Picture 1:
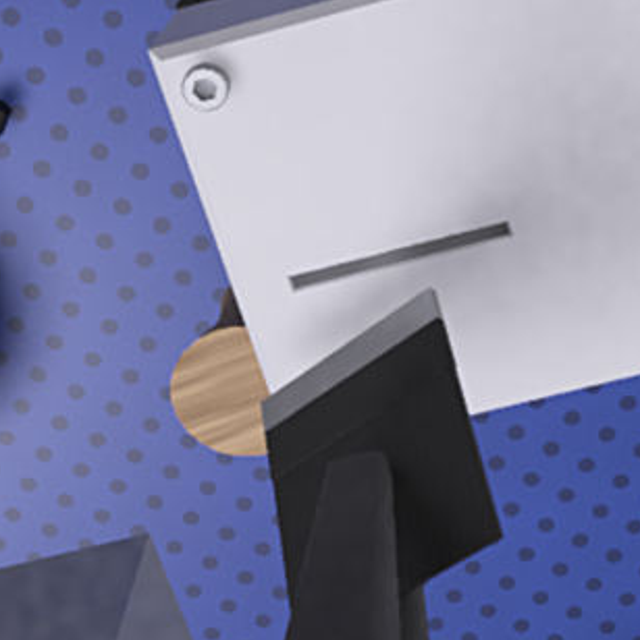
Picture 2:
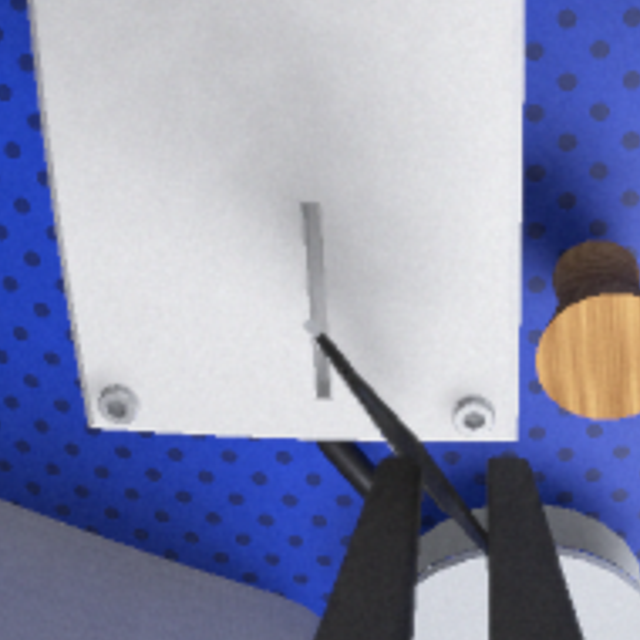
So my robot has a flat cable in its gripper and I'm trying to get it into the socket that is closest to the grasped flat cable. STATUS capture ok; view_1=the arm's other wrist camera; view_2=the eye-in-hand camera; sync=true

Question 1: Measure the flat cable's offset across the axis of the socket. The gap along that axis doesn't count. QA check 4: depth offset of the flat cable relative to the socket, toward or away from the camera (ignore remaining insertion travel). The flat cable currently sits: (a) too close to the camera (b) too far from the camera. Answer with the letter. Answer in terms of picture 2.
b
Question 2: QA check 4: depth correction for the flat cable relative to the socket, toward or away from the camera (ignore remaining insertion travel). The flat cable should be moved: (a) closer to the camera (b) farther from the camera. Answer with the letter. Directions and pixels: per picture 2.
a
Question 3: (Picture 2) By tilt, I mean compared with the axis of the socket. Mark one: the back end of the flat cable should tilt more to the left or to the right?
left
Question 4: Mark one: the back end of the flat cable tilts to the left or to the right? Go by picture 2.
right
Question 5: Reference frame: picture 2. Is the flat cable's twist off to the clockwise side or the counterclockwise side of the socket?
counterclockwise
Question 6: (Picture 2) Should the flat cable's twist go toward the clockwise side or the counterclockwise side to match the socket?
clockwise
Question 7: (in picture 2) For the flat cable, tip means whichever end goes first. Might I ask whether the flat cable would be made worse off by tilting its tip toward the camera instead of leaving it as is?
No
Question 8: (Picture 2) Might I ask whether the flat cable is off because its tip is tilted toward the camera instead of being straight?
No
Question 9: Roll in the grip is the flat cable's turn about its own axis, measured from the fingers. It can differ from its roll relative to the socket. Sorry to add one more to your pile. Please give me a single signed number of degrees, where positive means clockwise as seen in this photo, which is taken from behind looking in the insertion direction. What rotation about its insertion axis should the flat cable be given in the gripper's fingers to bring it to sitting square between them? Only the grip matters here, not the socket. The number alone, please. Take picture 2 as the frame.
28
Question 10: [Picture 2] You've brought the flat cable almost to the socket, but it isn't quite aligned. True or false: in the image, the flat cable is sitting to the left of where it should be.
False
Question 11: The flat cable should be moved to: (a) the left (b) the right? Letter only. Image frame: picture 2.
a
